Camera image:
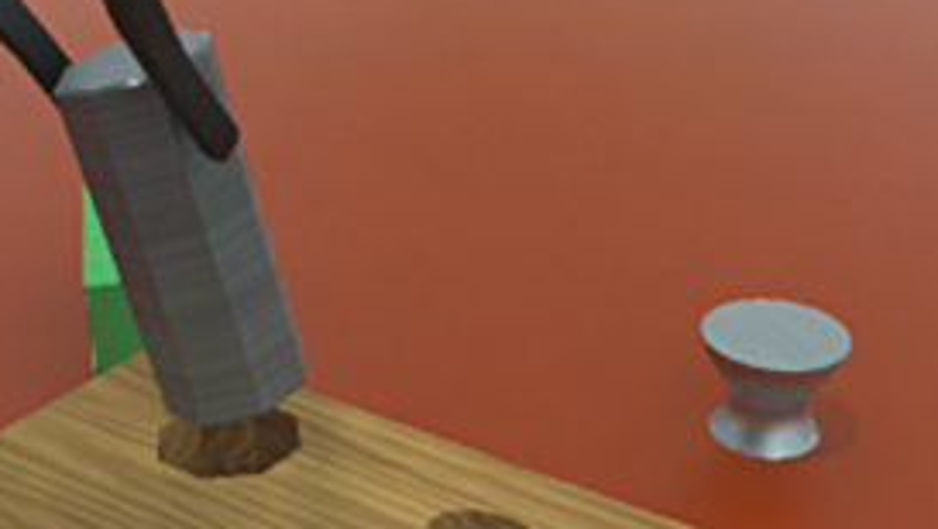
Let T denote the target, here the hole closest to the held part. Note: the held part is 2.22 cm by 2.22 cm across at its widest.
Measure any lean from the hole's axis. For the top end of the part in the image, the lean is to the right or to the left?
left

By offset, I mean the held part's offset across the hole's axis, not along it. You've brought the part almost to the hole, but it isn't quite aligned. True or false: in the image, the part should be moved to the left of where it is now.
True

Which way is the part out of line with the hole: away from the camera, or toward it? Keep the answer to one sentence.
It is out of line away from the camera.

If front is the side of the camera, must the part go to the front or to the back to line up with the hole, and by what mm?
To the front, 1.7 mm.

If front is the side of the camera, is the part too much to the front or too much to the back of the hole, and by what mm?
Too much to the back, 1.7 mm.
